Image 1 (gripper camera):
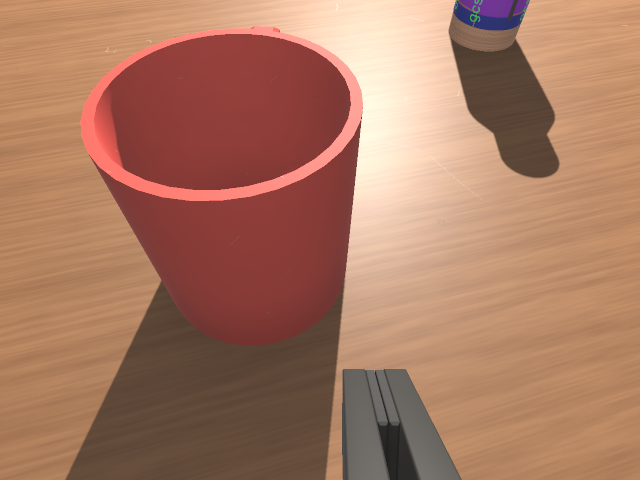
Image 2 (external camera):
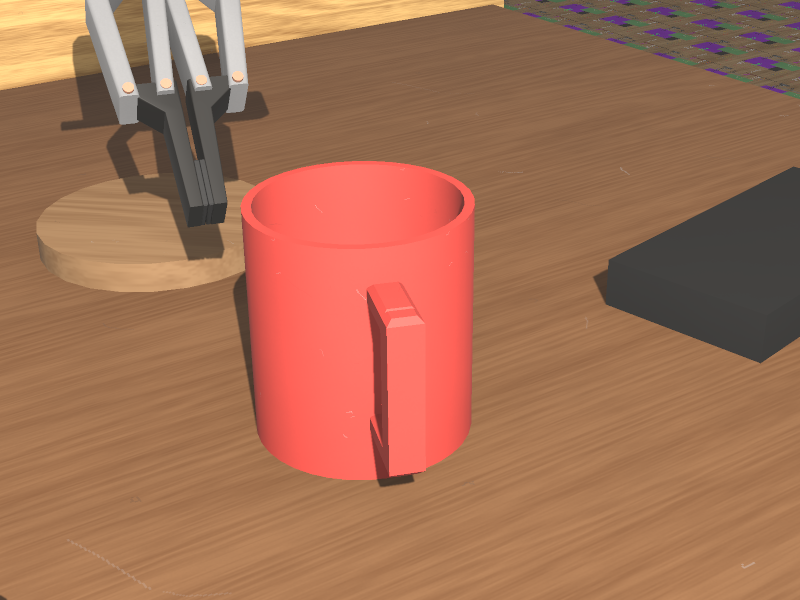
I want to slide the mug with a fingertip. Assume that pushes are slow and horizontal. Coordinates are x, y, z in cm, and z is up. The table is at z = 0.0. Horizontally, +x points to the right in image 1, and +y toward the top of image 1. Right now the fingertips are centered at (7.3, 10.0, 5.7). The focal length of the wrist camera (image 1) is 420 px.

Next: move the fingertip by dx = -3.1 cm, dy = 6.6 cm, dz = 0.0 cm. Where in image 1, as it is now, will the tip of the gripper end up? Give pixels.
(265, 198)

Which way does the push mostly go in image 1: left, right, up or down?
up

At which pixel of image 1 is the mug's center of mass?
(250, 198)

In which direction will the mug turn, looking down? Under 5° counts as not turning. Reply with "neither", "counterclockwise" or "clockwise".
neither
